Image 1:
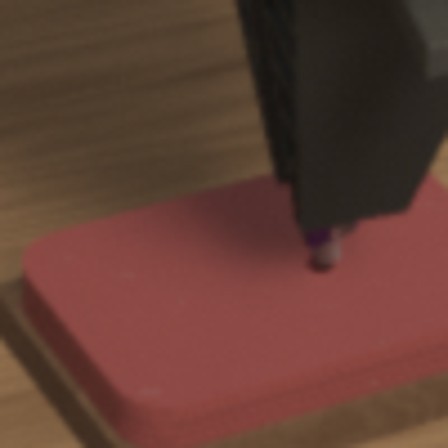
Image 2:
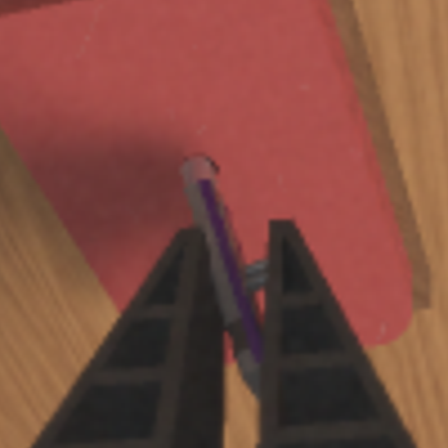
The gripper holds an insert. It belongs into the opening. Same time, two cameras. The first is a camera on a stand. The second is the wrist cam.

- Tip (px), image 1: (327,253)
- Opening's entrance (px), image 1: (319,263)
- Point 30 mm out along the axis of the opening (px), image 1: (327,102)
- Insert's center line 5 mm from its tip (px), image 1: (328,236)
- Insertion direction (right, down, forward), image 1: [-0.02, 0.86, 0.50]
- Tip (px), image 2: (196,167)
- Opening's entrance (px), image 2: (201,167)
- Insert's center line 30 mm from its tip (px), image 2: (249,336)
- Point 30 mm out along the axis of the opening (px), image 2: (157,328)
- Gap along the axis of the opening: 2 mm
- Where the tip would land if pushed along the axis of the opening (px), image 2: (198,160)
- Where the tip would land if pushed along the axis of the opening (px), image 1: (326,261)

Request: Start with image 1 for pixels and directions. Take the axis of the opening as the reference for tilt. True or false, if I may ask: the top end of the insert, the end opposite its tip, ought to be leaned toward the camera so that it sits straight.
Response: False

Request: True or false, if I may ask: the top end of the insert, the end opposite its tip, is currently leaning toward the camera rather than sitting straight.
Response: True

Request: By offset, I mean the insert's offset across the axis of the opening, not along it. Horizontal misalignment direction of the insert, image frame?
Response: right

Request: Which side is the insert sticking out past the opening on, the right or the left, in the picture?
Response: right
